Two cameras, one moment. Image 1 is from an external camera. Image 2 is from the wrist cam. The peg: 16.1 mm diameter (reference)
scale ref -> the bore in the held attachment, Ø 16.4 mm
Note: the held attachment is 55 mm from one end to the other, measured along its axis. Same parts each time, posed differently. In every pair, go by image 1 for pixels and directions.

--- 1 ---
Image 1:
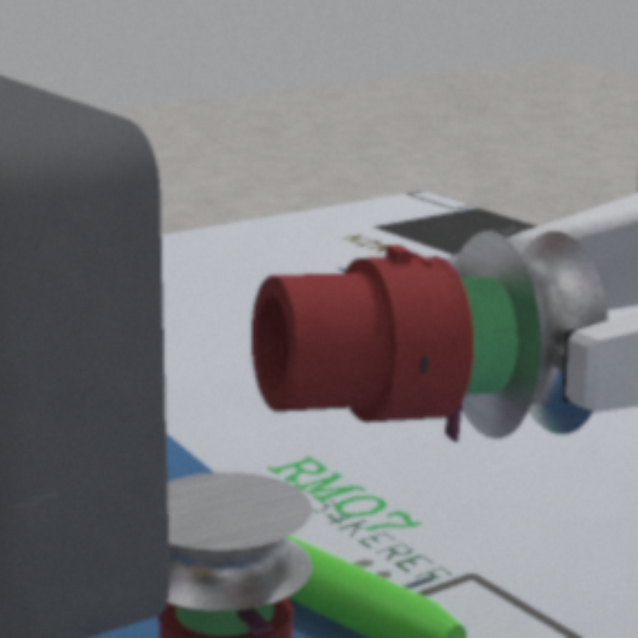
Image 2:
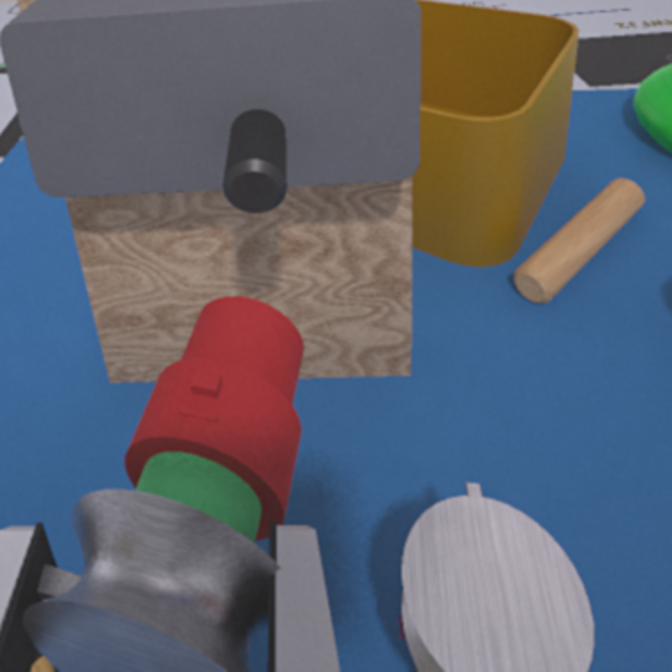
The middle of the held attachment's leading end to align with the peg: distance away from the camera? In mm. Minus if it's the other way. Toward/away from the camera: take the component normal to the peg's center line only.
-4.5

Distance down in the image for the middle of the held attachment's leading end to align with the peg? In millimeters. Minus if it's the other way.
-15.8

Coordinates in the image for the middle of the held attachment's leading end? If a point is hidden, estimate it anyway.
[272, 343]

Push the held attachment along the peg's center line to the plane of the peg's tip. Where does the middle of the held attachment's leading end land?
[127, 374]

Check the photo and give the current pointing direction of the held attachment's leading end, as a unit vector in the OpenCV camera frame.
[-0.93, 0.01, -0.36]

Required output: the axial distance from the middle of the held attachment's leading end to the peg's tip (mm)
27.8 mm

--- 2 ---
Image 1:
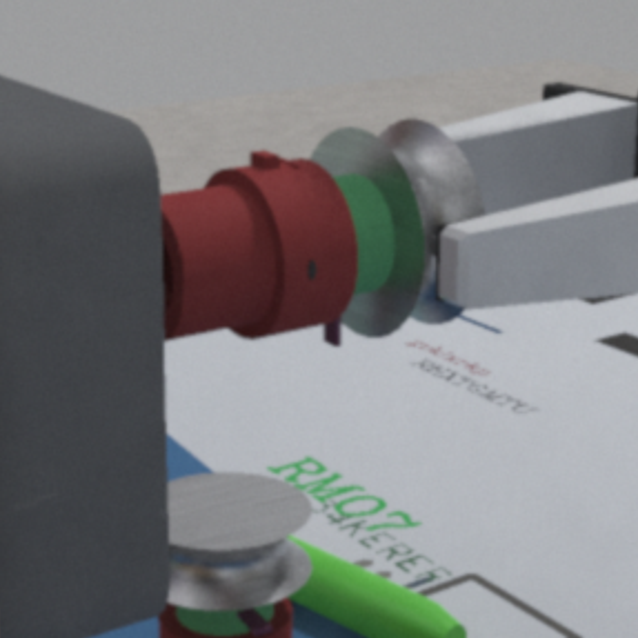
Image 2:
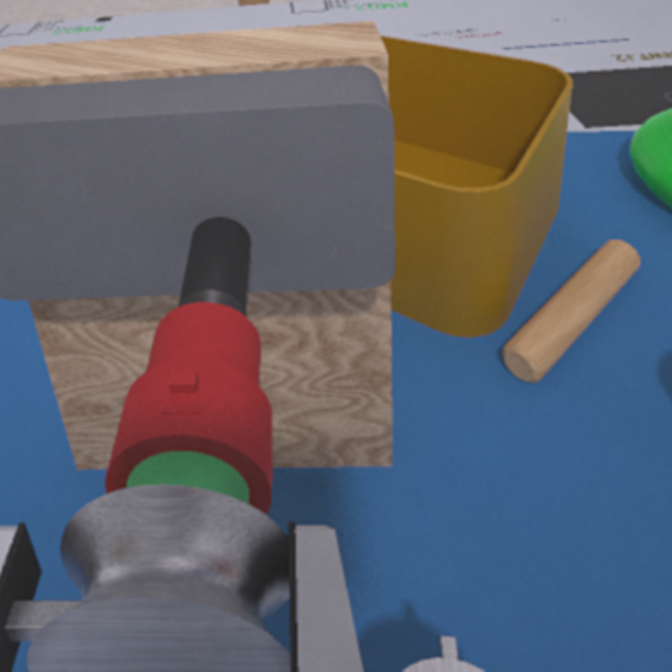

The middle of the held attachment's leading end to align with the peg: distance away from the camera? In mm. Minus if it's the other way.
+0.1

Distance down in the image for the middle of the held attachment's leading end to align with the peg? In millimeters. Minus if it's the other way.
+0.1

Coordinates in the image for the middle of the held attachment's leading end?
[148, 269]

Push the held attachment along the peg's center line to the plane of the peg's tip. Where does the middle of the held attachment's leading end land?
[120, 274]

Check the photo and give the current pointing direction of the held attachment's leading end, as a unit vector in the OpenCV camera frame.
[-0.83, 0.14, -0.54]

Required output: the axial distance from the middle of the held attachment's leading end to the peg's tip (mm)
5.1 mm

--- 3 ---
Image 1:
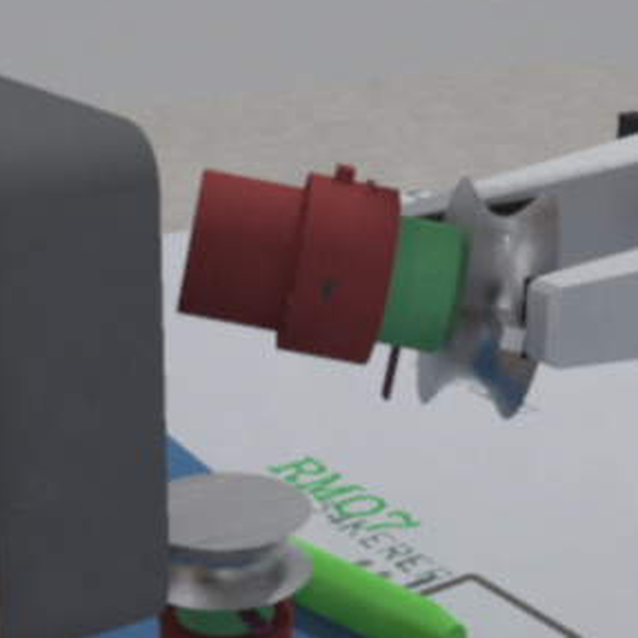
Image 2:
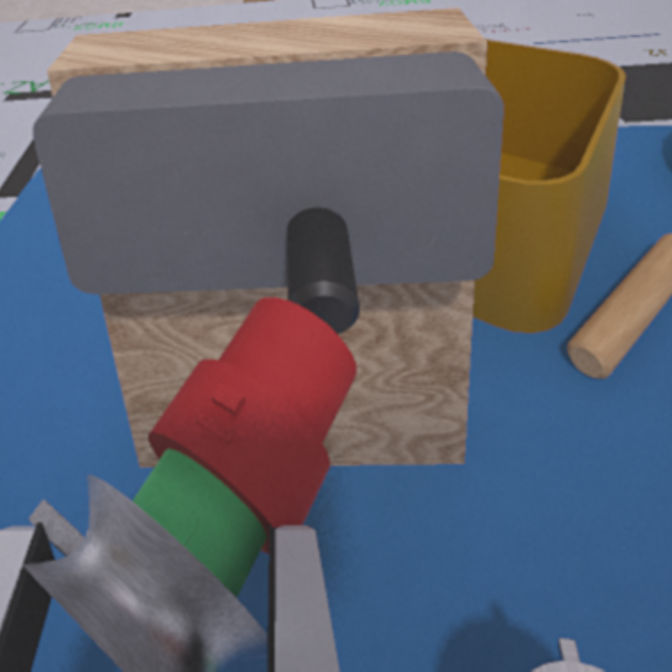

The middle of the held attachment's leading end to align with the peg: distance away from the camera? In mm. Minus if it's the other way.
+5.8

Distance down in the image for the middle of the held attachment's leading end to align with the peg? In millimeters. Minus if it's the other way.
+3.6

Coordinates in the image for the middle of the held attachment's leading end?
[189, 240]

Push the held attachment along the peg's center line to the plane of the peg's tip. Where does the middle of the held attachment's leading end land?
[132, 250]

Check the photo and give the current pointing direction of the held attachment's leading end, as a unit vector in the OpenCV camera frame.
[-0.98, -0.19, -0.07]

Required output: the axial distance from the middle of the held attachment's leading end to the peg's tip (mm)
10.3 mm
